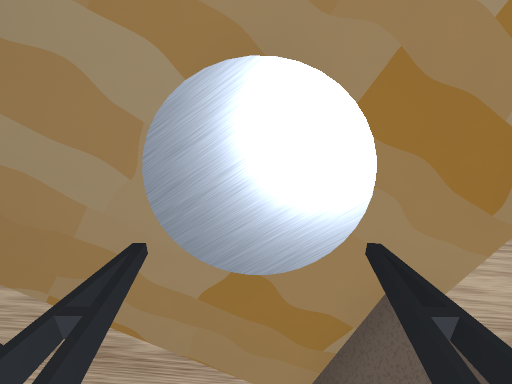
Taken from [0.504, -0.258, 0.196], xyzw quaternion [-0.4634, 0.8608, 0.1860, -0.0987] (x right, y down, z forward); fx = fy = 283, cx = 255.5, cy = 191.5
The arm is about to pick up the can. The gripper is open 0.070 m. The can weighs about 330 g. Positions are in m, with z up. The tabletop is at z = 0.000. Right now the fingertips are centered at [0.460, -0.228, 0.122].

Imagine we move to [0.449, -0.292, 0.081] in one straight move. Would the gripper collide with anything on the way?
Yes
